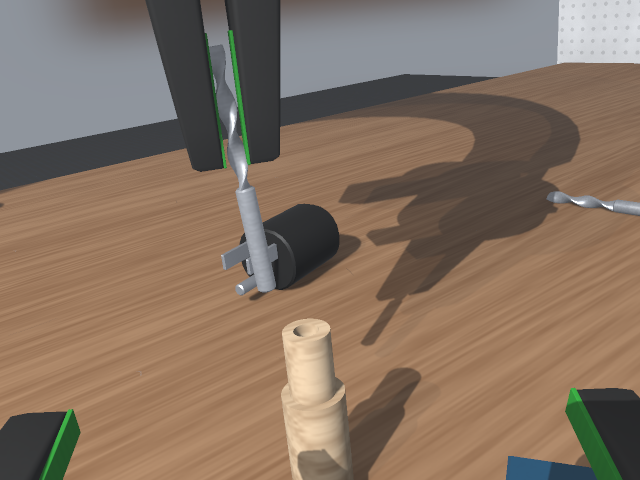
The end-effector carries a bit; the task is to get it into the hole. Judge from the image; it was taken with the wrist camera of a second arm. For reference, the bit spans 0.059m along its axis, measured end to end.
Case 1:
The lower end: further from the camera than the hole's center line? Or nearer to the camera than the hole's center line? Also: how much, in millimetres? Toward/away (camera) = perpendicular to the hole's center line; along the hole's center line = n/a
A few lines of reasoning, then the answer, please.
Lower end at (267, 289), hole at (306, 330)
Gap along the axis ≈ 1.2 mm
Pushed straight in, it lands at (267, 293)
Its miss has a component of 41.3 px further from the camera
Scale that way ≈ 1.91 px/mm
Offset = 41.3 / 1.91 = 21.6 mm
=> further, 21.6 mm
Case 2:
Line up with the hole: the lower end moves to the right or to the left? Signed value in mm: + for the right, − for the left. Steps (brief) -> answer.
Lower end at (267, 289), hole at (306, 330)
Gap along the axis ≈ 1.2 mm
Pushed straight in, it lands at (267, 293)
Its miss has a component of 33.0 px to the left
Scale that way ≈ 4.25 px/mm
Offset = 33.0 / 4.25 = 7.8 mm
=> 7.8
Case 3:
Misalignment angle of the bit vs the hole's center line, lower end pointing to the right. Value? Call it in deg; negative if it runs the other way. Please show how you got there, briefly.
Lower end at (267, 289)
50 mm back along its center line: (222, 89)
If it were straight, that would be at (240, 86)
The difference has a component of 17.8 px to the left
At about 4.49 px/mm, that's 17.8 / 4.49 = 4.0 mm
Its tail end leans asin(4.0 / 50) = 5° that way, so its lower end points to the right
=> 5
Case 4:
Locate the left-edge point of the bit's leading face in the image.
(260, 290)
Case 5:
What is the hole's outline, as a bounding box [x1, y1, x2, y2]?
[293, 323, 318, 336]
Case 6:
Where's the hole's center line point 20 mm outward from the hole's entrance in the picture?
(296, 245)
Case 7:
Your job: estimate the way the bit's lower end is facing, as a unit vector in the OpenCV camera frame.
[0.17, 0.93, 0.33]
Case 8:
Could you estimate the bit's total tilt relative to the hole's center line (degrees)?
5°
